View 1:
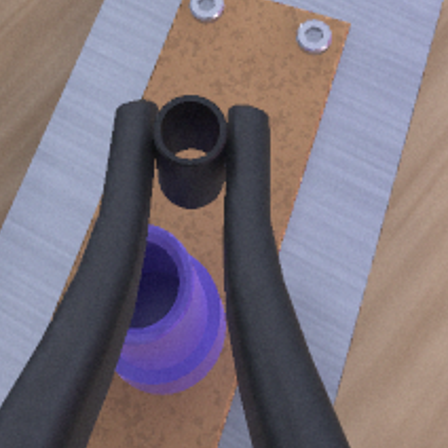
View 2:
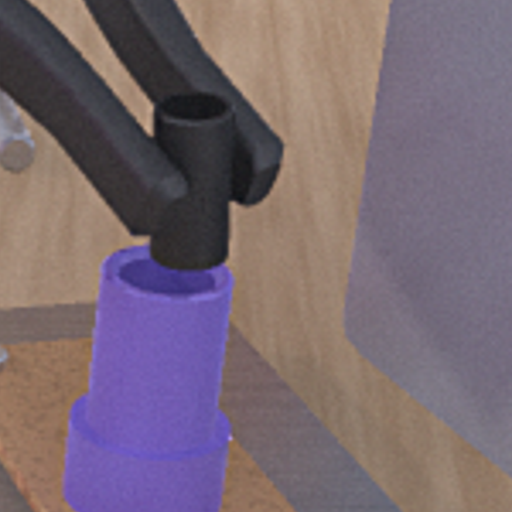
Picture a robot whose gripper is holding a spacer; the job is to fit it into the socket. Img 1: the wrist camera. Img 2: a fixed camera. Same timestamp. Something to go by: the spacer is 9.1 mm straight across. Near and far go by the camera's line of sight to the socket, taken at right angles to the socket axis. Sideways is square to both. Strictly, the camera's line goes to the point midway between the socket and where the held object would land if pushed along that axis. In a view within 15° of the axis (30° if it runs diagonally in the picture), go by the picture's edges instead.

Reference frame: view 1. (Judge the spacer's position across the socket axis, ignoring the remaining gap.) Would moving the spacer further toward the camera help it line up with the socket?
Yes

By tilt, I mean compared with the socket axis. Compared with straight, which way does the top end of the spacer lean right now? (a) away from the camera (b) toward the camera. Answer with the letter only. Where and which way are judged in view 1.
b

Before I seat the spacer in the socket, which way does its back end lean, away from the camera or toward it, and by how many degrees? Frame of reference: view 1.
Toward the camera, by 3 degrees.

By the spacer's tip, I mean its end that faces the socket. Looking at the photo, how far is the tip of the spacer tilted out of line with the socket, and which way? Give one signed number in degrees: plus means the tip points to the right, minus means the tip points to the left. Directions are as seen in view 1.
-4°

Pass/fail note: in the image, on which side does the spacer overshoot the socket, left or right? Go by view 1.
Right
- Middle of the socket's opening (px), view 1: (136, 282)
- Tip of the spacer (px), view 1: (191, 175)
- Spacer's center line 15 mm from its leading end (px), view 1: (190, 138)
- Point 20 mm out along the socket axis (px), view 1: (112, 244)
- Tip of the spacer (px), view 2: (188, 253)
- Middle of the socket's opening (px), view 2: (167, 270)
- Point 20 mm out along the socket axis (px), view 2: (185, 117)
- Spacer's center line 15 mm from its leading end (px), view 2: (193, 134)
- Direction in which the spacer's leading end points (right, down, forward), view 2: [0.05, 0.86, 0.51]
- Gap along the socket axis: 9.0 mm
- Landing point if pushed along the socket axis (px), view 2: (180, 323)
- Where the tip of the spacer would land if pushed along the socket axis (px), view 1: (197, 195)

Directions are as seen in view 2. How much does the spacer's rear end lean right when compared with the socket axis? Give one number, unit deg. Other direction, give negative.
-4

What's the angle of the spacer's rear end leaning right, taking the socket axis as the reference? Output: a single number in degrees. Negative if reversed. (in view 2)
-4
